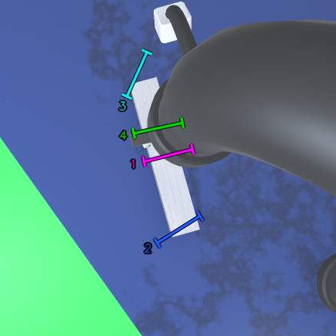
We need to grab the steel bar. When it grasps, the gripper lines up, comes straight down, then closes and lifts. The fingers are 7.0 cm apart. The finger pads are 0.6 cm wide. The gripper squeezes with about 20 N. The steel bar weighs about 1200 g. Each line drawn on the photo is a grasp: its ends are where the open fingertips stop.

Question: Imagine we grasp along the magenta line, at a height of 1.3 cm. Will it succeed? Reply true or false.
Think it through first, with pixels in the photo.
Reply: Open fingertips: [144, 161] and [192, 149]
Way in: clear.
The fingers overlap it by 0.5 cm from their tips.
Width at the pads: 3.8 cm
Once gripped, the pads press on it head-on.
Weight: about 1200 g
Center of mass: [163, 156], 0.0 cm horizontally from the middle of where it's gripped
The pads can hold that.
Answer: true
